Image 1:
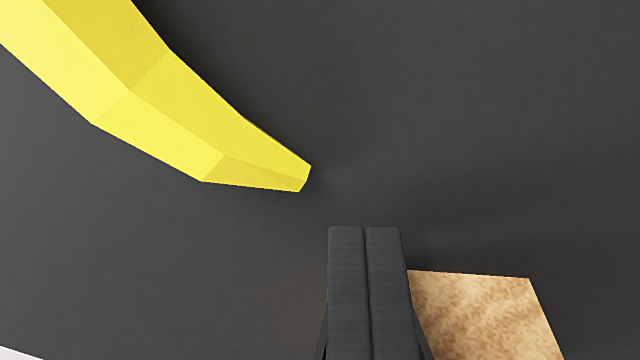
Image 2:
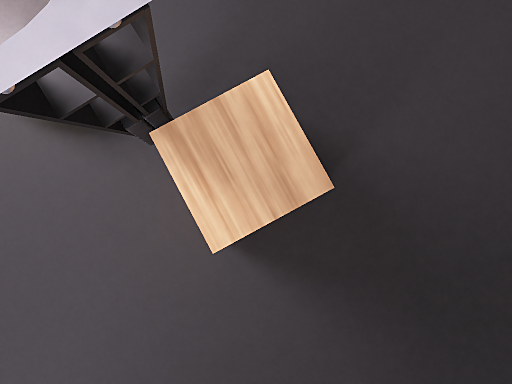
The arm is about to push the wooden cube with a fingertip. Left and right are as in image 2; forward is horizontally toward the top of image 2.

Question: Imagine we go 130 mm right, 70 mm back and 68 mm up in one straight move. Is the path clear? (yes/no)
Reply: no
